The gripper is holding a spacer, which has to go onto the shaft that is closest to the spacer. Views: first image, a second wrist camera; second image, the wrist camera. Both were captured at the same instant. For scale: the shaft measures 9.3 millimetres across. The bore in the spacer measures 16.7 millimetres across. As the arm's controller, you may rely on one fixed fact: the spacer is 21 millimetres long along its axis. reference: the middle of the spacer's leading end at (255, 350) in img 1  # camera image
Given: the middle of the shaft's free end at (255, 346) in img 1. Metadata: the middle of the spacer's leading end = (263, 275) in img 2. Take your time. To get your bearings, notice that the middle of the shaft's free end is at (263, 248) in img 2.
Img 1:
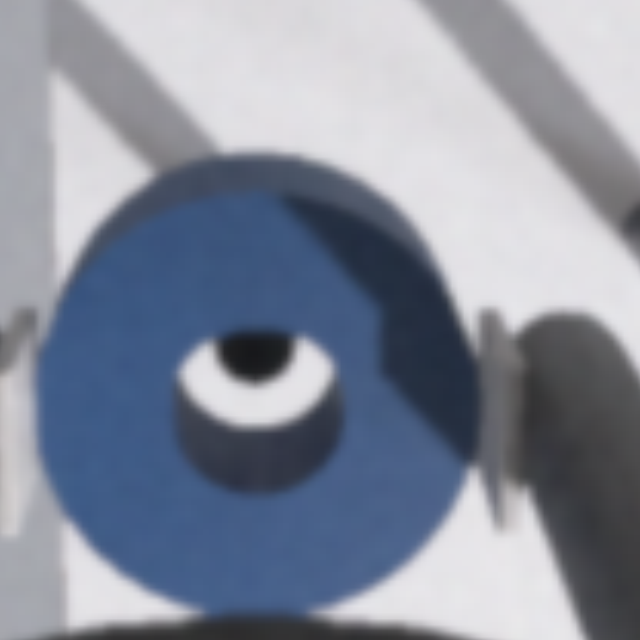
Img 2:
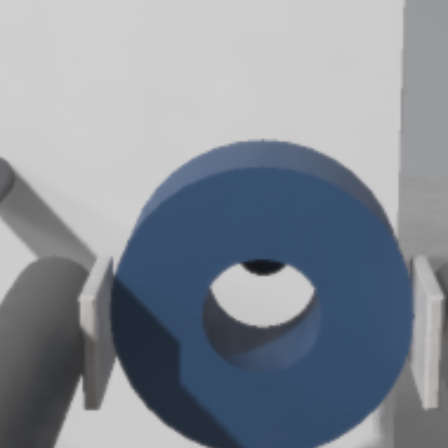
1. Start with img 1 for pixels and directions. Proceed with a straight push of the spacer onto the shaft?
Yes. It's lined up and straight, so push it straight on.
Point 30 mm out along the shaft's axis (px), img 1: (255, 432)
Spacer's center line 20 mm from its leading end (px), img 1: (257, 408)
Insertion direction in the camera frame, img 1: [0.00, -0.28, 0.96]
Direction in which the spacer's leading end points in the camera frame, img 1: [0.00, -0.28, 0.96]
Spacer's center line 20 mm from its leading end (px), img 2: (261, 313)
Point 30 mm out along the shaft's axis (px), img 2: (263, 302)
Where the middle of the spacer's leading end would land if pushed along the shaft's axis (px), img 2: (263, 260)
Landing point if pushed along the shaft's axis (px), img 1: (255, 327)
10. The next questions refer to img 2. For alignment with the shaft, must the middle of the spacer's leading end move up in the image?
Yes
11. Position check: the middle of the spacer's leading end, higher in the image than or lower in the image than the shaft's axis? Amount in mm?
Lower, 2.1 mm
